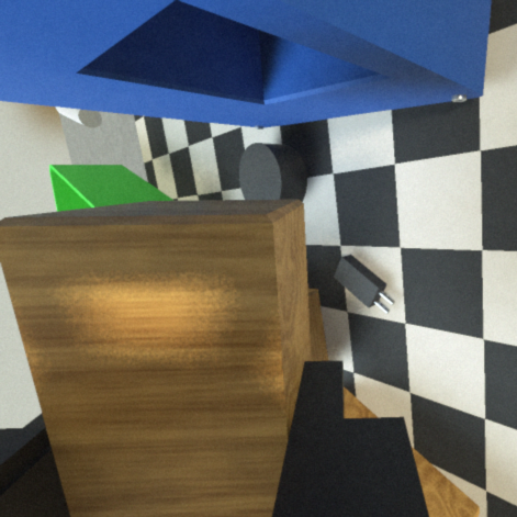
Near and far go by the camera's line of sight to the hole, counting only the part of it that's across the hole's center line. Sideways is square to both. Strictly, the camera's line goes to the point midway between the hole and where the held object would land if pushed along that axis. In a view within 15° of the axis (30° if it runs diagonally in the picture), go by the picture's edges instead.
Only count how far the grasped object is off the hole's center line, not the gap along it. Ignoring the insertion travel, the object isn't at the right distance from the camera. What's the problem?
It's too close to the camera.
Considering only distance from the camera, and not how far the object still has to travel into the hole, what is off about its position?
It is too close to the camera
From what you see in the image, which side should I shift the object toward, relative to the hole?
The right
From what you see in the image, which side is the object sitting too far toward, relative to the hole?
The left
